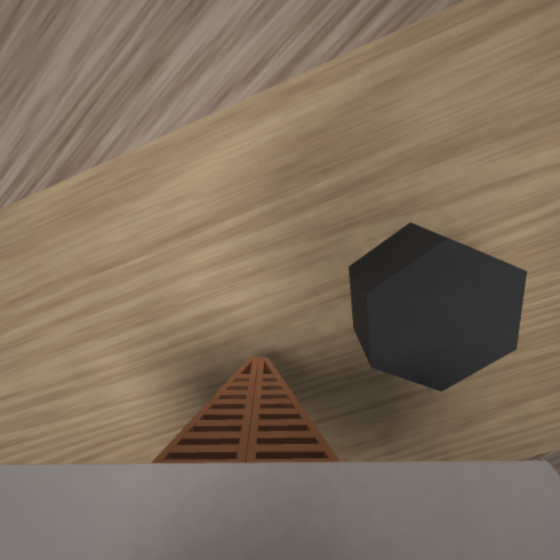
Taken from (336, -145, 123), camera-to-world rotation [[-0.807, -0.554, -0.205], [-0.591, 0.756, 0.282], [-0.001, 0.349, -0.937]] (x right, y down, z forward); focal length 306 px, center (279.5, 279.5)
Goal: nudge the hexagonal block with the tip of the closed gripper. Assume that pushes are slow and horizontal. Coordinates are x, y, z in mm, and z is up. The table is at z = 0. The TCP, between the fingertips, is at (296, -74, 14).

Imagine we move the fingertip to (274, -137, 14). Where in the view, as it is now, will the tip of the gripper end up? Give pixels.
(398, 285)

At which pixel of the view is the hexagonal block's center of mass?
(425, 304)

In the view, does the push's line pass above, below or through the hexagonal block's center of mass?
Above it

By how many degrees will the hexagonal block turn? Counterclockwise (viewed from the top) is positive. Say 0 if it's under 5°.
-16
